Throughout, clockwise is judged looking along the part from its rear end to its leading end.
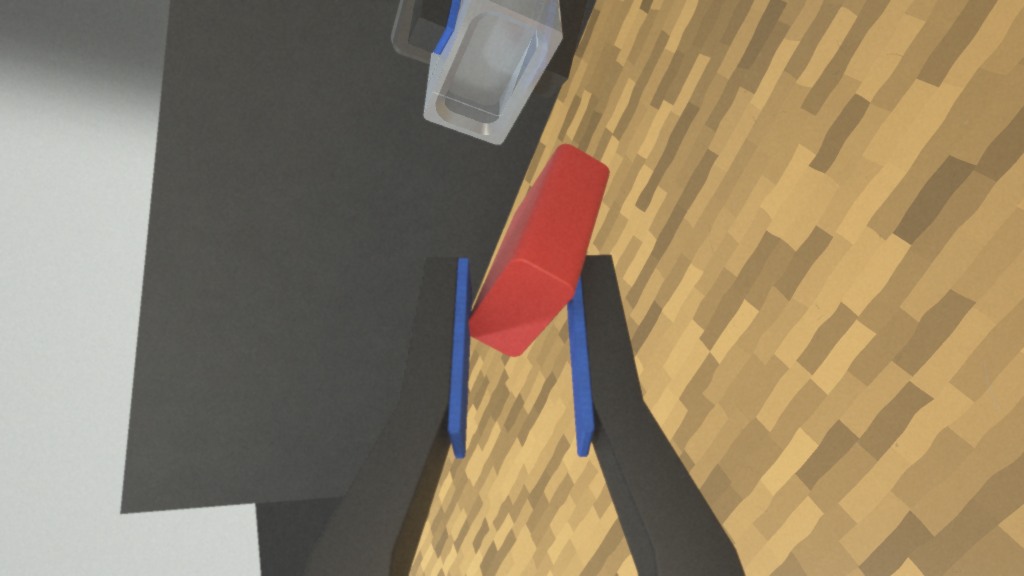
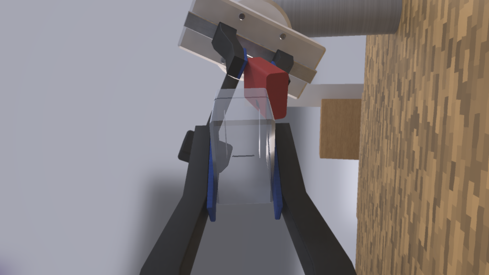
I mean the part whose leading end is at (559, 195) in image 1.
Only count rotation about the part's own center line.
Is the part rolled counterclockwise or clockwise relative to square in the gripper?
clockwise

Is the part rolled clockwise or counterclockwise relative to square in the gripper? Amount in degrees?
clockwise, 26°
